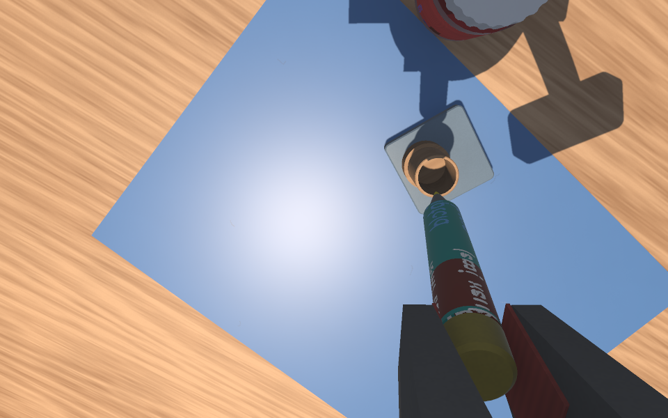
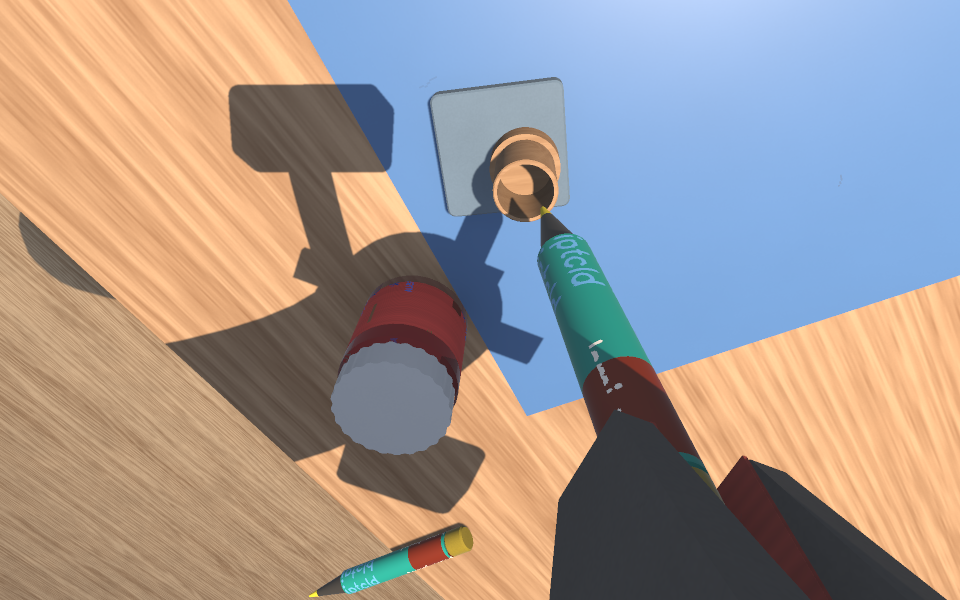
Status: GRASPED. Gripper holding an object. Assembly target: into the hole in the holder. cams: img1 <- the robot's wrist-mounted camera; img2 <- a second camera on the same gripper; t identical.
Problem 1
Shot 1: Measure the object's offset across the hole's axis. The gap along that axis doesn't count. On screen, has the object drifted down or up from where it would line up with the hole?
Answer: Down
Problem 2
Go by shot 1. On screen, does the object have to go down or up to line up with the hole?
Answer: Up
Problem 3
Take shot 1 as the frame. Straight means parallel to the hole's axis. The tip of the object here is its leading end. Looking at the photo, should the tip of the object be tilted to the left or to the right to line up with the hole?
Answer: To the left.
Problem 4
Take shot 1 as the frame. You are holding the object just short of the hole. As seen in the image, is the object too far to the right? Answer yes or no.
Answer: No
